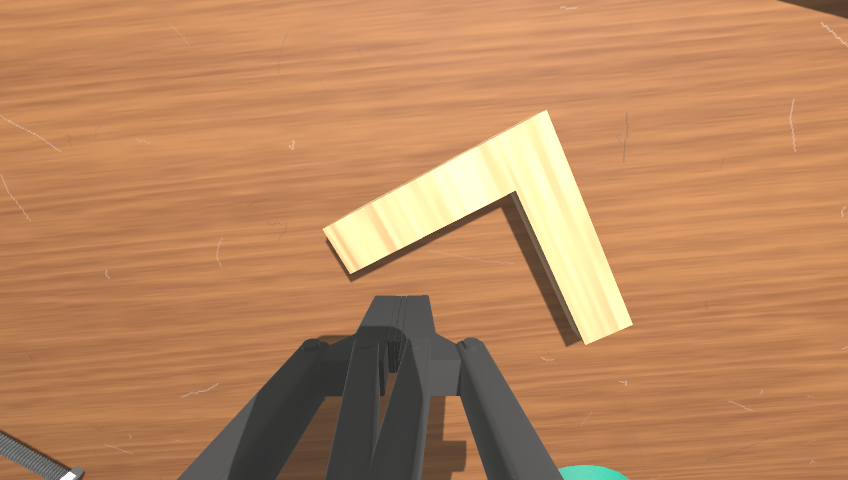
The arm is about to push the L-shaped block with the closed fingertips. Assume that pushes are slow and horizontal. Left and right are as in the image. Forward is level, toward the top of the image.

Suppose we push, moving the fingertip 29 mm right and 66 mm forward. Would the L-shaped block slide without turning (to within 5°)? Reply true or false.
false

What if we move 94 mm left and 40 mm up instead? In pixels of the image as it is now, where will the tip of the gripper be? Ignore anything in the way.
(50, 374)

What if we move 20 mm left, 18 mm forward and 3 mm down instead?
(349, 263)
